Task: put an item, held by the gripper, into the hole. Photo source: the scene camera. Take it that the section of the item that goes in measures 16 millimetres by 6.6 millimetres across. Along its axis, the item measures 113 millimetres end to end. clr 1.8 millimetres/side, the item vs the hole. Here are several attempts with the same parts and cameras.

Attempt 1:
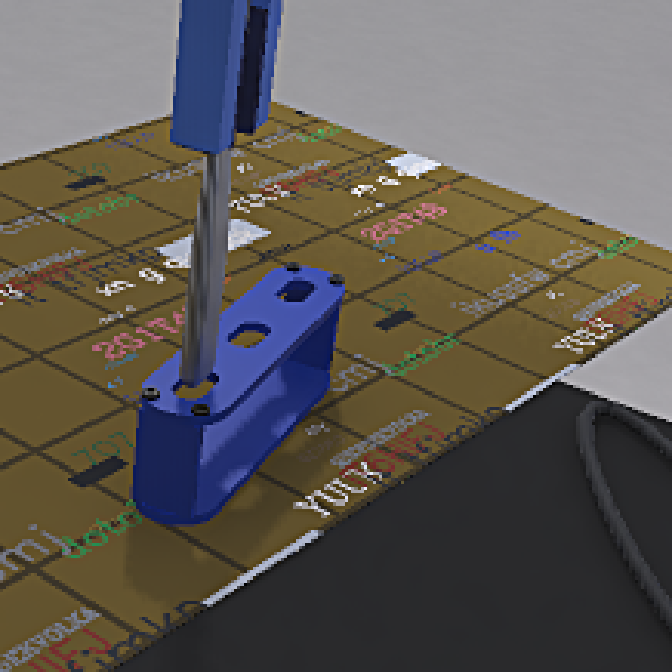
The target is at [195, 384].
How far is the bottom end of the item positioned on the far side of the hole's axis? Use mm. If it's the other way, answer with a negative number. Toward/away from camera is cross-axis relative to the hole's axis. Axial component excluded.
0.0
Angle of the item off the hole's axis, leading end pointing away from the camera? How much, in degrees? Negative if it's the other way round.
0
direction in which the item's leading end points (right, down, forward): [-0.12, 0.82, 0.56]
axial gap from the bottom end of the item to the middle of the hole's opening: 1.0 mm

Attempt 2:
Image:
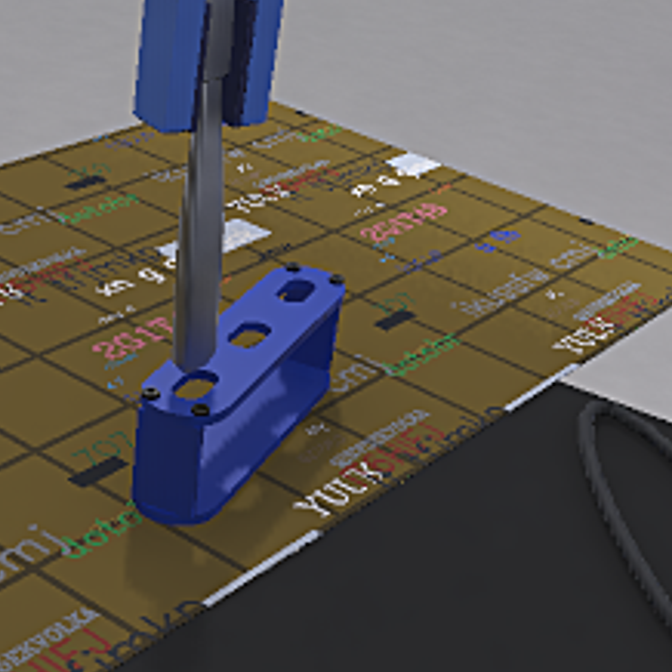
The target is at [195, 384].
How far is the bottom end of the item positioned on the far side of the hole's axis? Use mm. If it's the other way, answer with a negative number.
2.4
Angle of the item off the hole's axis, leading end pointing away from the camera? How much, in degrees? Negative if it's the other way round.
2
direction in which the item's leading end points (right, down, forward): [-0.08, 0.80, 0.60]
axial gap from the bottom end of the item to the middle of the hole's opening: 4.4 mm

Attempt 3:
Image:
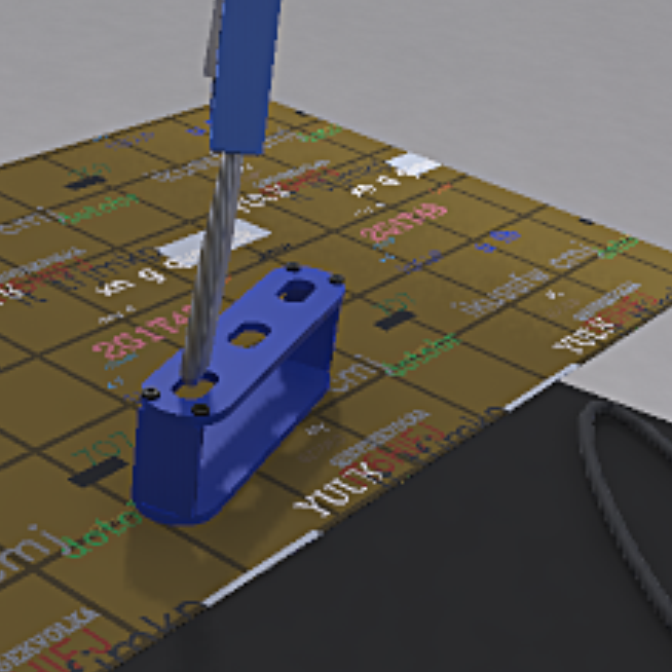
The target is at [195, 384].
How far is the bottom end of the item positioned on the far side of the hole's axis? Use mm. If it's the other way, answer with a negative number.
1.6
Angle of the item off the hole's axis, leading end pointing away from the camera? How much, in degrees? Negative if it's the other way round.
-2
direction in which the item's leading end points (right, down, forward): [-0.18, 0.82, 0.54]
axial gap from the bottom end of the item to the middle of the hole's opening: 0.4 mm

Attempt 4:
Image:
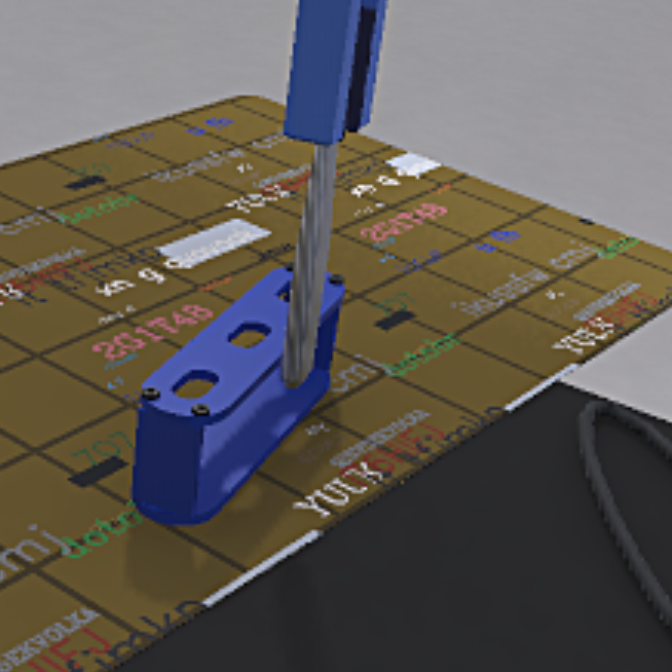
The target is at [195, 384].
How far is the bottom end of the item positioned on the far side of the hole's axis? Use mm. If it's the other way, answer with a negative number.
6.2
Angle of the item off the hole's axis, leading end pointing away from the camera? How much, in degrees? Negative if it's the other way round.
-6
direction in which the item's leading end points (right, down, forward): [-0.11, 0.87, 0.48]
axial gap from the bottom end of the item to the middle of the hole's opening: 1.2 mm

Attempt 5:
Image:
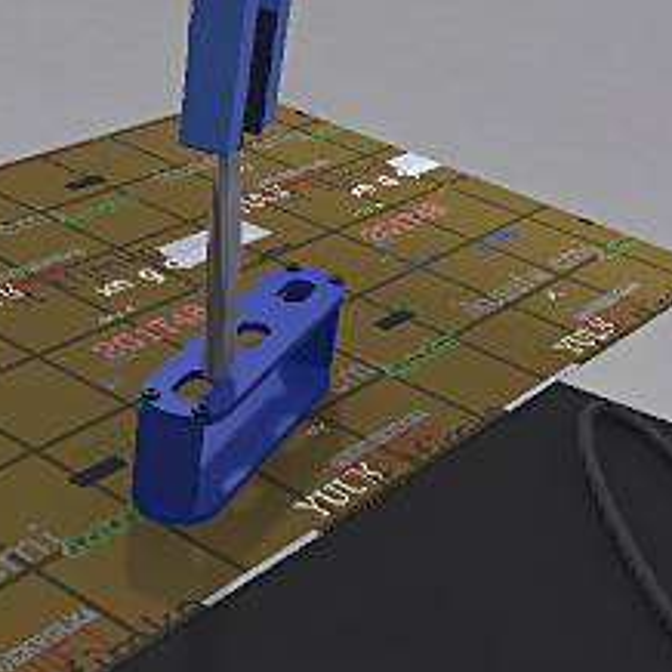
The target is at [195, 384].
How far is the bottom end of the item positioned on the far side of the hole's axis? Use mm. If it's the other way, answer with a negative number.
4.1
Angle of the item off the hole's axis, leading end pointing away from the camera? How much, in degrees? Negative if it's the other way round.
1
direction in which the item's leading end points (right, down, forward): [-0.06, 0.82, 0.58]
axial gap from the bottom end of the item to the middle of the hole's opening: 0.4 mm

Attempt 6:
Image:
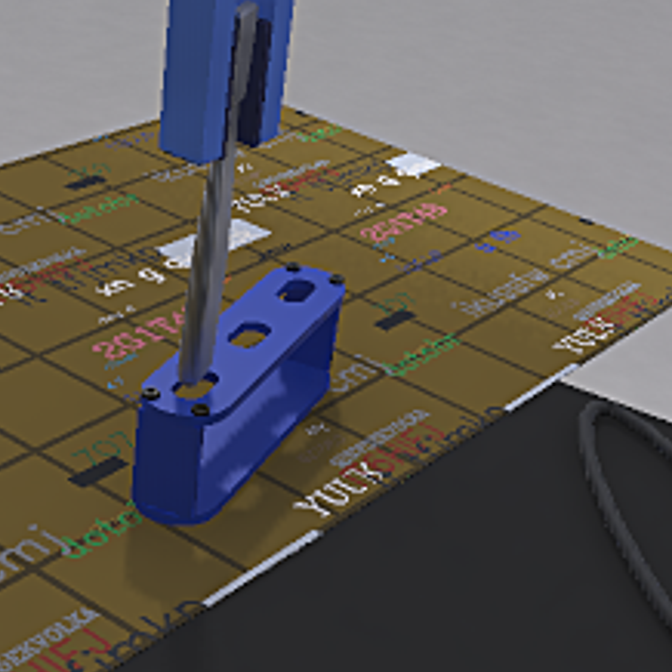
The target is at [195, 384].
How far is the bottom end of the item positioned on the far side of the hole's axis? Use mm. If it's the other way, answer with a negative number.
1.7
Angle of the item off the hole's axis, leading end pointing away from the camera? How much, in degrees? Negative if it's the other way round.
5
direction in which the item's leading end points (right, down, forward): [-0.14, 0.76, 0.63]
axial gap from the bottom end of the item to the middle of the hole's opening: 0.5 mm

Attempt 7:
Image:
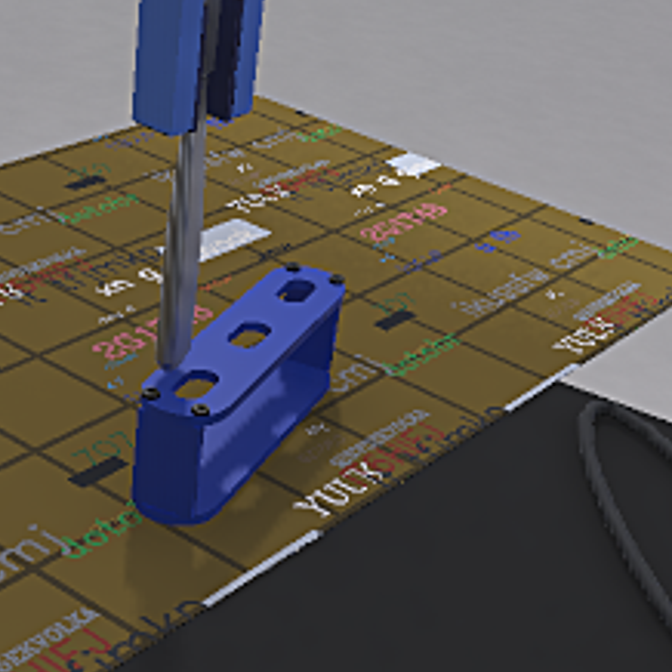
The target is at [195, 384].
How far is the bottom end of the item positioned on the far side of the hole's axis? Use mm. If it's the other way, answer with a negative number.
6.2
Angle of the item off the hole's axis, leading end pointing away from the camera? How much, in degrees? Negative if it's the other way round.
0
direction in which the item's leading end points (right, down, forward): [-0.12, 0.82, 0.56]
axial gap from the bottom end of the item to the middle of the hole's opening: 2.3 mm

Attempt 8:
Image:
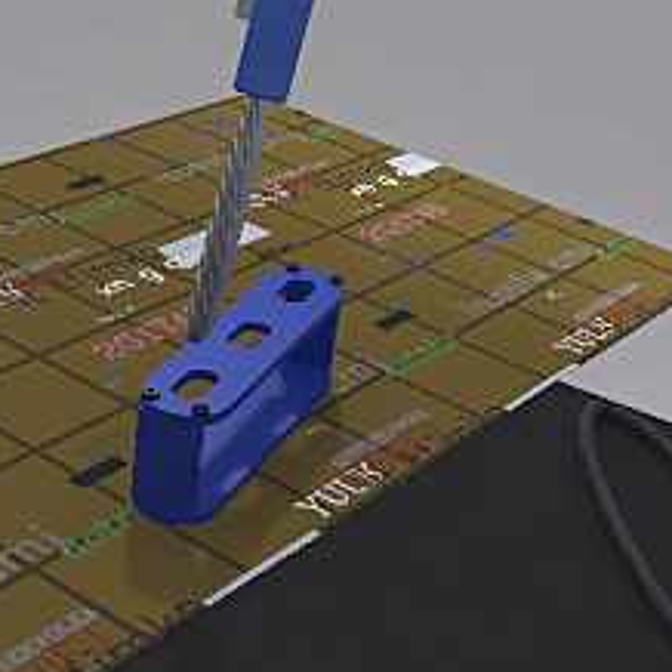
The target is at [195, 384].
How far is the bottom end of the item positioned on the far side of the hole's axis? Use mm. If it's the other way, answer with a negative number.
-3.5
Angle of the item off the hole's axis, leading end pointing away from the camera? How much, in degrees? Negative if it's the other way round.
-3
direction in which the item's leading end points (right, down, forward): [-0.25, 0.82, 0.51]
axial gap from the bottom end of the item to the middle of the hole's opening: 17.1 mm
